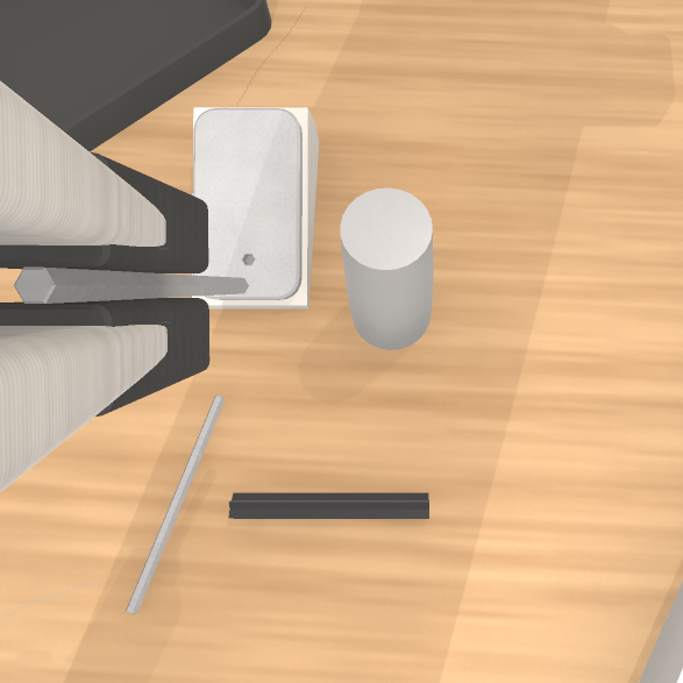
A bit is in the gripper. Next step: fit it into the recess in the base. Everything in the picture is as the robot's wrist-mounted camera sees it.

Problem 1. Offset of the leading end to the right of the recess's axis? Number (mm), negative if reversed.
21.2
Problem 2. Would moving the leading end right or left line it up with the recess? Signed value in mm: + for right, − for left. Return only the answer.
-21.2
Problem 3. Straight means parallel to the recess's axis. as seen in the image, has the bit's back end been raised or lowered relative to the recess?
it's been lowered.
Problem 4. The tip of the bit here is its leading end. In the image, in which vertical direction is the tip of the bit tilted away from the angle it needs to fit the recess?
Up
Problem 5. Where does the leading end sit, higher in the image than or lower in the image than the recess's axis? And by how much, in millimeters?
lower, 14.2 mm
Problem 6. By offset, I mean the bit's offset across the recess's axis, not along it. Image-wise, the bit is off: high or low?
Low
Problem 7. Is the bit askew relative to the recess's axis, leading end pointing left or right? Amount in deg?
left, 1°
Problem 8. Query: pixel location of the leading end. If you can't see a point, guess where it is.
[240, 285]
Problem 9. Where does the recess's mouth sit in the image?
[248, 259]
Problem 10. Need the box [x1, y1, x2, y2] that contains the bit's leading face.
[231, 277, 248, 293]
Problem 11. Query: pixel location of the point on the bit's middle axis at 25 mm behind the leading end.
[201, 285]
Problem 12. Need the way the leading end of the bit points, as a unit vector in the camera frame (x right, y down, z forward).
[-0.01, -0.04, 1.00]
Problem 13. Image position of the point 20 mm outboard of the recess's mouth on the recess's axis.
[231, 253]
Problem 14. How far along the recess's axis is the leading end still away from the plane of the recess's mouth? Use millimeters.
85.1 mm
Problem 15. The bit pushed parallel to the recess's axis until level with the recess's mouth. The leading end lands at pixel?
[307, 298]
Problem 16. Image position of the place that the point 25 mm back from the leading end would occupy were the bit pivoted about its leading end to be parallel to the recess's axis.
[198, 277]
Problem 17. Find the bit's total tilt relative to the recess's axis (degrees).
3°
